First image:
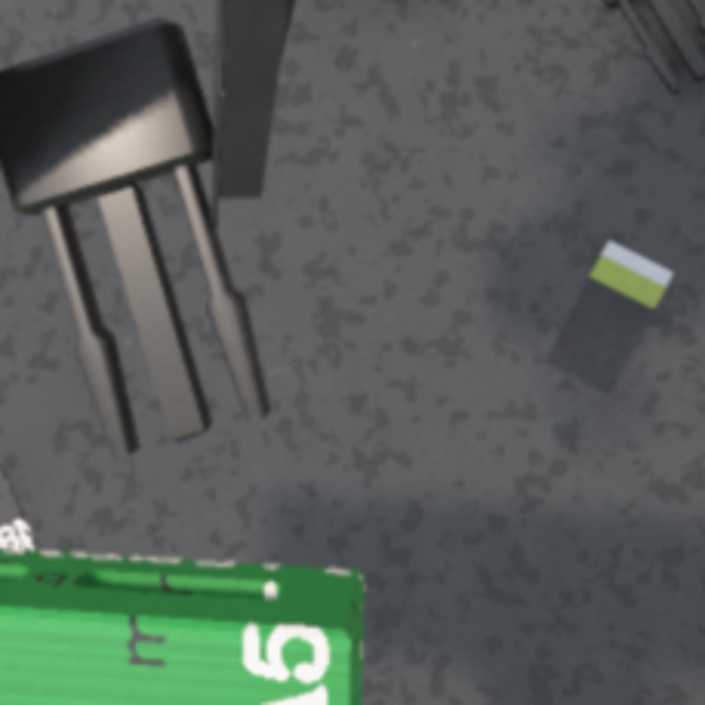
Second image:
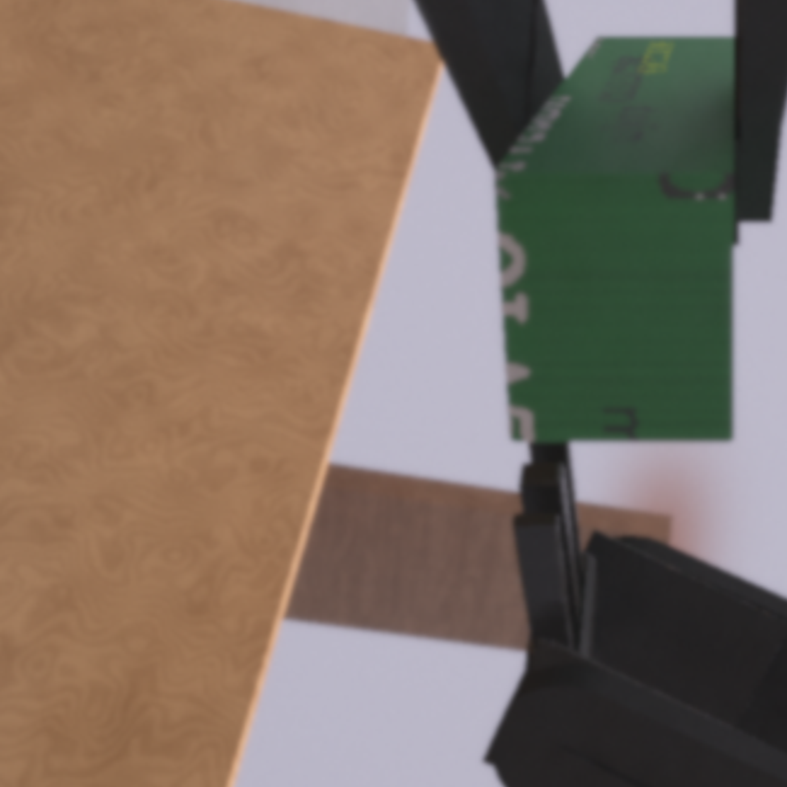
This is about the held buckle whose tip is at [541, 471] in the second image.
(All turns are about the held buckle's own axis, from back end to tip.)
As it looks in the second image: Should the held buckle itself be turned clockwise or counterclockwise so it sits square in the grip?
Clockwise
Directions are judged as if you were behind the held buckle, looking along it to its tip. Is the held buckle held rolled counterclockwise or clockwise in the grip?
Clockwise
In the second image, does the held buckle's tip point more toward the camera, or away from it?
Toward
